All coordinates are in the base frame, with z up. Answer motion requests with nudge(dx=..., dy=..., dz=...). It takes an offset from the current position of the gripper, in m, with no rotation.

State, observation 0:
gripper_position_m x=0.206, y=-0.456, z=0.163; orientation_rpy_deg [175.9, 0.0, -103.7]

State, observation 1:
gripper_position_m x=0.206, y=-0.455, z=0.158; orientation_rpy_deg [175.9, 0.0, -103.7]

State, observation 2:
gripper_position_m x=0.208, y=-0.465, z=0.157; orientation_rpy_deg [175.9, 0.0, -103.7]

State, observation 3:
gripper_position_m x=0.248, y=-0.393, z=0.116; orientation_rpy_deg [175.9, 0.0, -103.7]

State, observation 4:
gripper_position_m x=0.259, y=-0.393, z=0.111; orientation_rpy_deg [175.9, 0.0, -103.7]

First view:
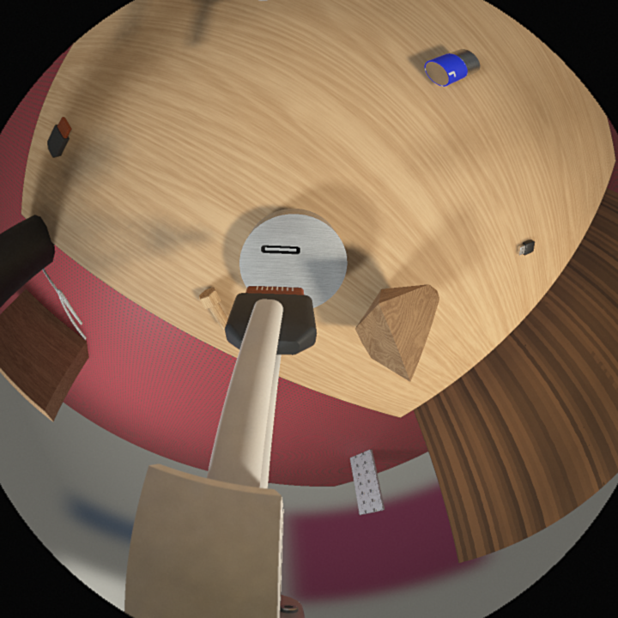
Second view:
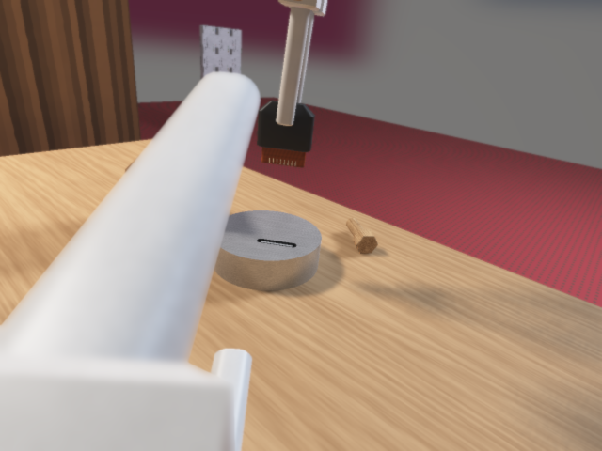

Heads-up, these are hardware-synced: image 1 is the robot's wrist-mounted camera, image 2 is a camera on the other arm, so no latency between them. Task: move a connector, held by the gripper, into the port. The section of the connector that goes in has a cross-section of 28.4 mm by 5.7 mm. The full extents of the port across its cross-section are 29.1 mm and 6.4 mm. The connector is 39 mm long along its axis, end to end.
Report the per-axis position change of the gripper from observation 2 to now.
x=0.051, y=0.072, z=-0.046

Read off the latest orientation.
[175.9, 0.0, -103.7]

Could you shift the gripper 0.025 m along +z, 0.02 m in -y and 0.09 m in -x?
nudge(dx=-0.090, dy=-0.020, dz=0.025)
